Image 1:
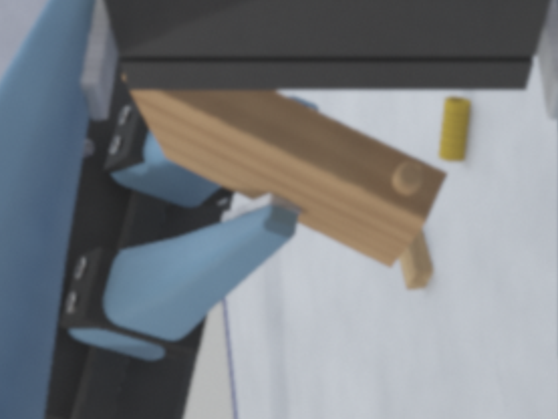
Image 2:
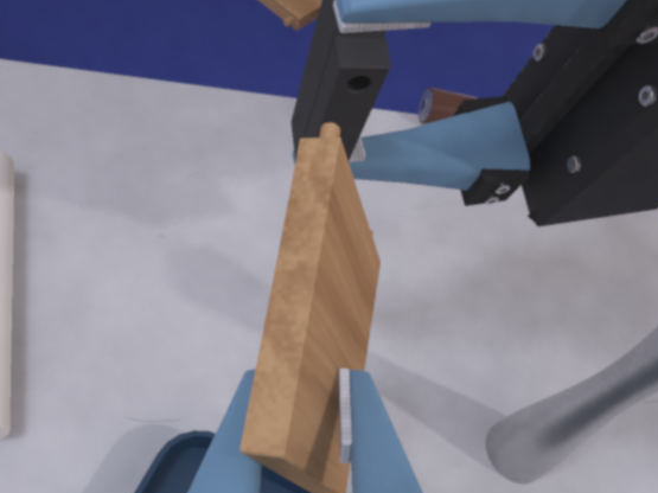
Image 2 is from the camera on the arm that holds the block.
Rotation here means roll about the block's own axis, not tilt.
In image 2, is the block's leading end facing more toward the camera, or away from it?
away
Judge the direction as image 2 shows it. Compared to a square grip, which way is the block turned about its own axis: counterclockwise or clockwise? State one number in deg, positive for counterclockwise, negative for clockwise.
15
